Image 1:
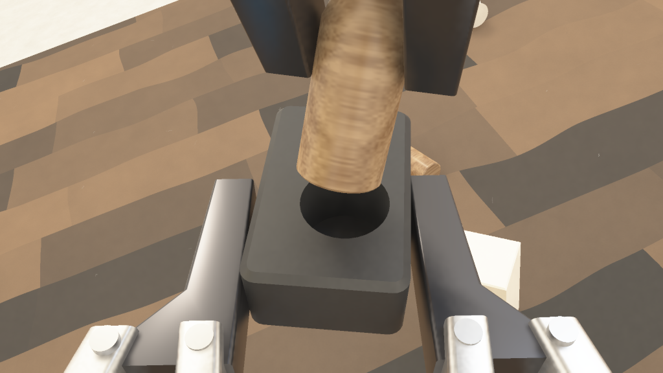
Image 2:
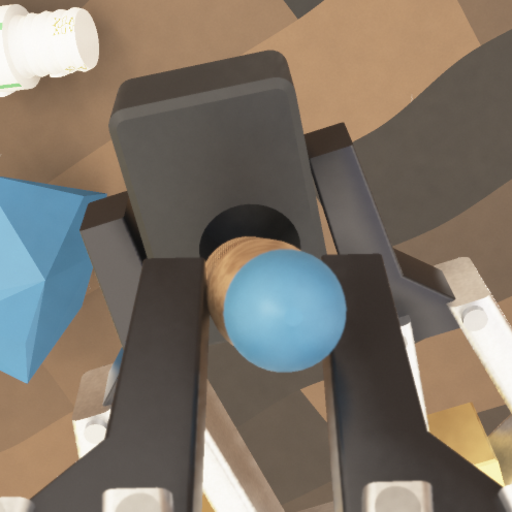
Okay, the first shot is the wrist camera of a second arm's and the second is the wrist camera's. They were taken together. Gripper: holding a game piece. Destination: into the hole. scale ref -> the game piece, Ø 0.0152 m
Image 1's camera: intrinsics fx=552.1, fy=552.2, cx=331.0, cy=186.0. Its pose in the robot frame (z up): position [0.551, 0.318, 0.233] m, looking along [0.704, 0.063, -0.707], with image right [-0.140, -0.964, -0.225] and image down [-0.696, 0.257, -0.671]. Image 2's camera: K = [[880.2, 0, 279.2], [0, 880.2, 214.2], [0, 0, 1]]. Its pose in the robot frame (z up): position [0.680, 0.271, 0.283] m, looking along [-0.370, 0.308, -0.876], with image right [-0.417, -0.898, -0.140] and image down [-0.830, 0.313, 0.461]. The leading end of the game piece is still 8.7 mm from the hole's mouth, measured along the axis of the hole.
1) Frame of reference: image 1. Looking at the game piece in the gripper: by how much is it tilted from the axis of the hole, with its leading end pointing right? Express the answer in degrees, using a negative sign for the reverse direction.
-11

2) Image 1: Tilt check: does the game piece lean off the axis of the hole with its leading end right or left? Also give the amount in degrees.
left, 11°

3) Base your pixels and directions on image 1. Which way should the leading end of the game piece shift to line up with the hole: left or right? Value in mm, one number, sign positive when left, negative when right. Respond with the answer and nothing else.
-1.1

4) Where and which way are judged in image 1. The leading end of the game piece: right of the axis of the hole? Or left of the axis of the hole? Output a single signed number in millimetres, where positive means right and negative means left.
-1.1

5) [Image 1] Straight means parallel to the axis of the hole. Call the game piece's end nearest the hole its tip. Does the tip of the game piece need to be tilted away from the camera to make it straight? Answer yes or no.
yes

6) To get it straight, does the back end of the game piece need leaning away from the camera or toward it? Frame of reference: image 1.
Toward the camera

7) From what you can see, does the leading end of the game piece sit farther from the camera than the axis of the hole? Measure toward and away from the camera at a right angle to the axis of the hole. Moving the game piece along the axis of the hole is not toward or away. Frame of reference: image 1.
no

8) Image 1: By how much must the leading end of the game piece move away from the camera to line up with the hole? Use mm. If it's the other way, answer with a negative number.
1.2
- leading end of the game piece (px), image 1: x=338, y=175
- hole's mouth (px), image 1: x=344, y=201
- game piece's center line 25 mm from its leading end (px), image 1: x=366, y=32
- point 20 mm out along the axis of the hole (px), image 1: x=344, y=123
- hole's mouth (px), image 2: x=250, y=249
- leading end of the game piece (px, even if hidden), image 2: x=247, y=283
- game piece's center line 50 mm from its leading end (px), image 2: x=293, y=316
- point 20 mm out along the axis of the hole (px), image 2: x=255, y=314
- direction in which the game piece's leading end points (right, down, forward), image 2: [-0.13, 0.01, 0.99]
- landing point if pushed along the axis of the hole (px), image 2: x=245, y=257
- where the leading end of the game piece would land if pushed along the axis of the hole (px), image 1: x=338, y=206

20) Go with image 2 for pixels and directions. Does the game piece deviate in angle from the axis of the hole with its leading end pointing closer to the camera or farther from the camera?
farther

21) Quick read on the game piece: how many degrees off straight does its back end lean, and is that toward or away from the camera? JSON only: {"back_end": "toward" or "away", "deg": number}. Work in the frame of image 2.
{"back_end": "toward", "deg": 27}

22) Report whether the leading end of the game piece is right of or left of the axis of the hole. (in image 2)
left

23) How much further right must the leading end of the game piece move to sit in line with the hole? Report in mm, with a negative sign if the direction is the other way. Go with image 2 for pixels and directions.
0.9
